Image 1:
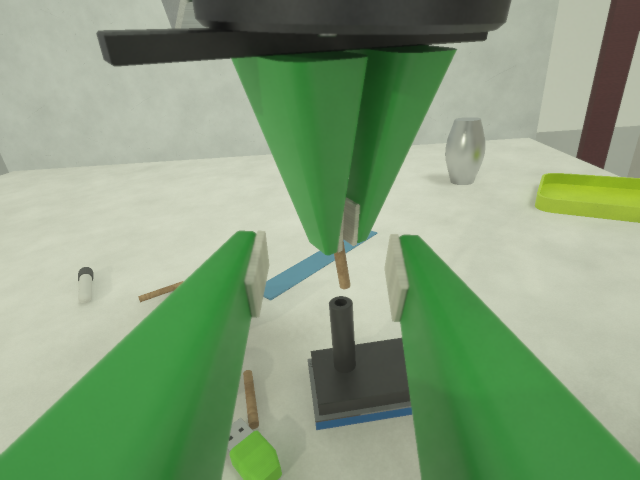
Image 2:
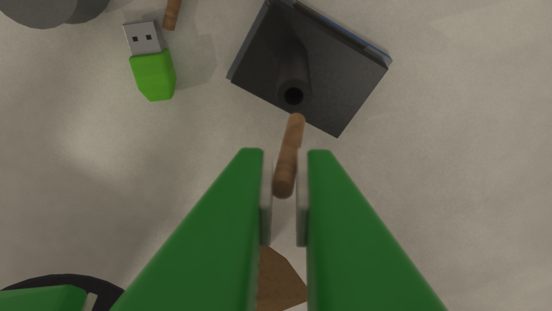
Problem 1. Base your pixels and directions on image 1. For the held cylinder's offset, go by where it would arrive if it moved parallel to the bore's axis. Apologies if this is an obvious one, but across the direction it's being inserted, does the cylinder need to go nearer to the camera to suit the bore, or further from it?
further
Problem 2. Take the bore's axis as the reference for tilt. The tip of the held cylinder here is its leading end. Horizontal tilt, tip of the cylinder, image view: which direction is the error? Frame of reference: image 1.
Right
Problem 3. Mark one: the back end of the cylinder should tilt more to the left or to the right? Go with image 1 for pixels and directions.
right
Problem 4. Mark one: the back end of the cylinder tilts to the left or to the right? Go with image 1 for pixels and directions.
left
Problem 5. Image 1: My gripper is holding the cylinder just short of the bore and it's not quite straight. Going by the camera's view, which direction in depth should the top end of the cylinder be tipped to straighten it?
Away from the camera
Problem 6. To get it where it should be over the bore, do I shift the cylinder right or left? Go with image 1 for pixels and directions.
left
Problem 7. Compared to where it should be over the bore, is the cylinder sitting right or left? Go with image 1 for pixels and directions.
right
